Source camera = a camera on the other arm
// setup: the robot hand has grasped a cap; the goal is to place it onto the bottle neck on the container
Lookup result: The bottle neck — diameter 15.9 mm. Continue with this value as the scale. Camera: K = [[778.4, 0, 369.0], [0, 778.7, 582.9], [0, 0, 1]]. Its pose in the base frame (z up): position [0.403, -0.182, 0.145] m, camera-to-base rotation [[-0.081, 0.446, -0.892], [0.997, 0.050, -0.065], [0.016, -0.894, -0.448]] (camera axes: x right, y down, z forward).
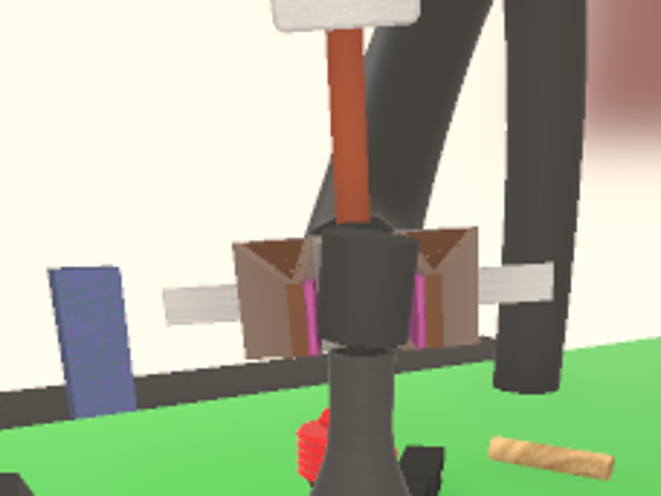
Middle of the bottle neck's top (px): (361, 351)
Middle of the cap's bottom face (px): (361, 337)
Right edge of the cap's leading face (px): (407, 341)
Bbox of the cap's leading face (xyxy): [315, 326, 407, 349]
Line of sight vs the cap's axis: 77 degrees
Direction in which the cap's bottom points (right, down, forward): [-0.10, 0.86, 0.50]
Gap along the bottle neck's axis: 2.2 mm
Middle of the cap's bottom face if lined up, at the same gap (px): (361, 341)
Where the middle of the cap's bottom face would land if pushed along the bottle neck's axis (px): (361, 346)
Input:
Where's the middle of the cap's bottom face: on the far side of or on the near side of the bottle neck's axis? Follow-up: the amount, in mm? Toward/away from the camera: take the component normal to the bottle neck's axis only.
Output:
Hard to tell from this view: probably between 7.0 mm to the near side and 9.0 mm to the far side. I'd look again from closer, or from another side.
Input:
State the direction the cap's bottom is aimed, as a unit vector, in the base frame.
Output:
[-0.05, -0.09, -0.99]
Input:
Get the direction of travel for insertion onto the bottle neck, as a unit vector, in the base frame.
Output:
[0.00, 0.00, -1.00]
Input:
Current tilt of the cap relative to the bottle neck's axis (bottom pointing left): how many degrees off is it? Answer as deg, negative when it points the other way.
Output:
+5
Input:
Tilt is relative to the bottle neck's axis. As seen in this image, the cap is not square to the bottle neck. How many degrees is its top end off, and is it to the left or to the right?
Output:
5 degrees, to the right
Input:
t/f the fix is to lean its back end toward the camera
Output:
false
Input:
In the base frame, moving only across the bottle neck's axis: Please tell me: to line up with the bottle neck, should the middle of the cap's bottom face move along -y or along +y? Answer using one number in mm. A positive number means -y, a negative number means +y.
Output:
-0.6
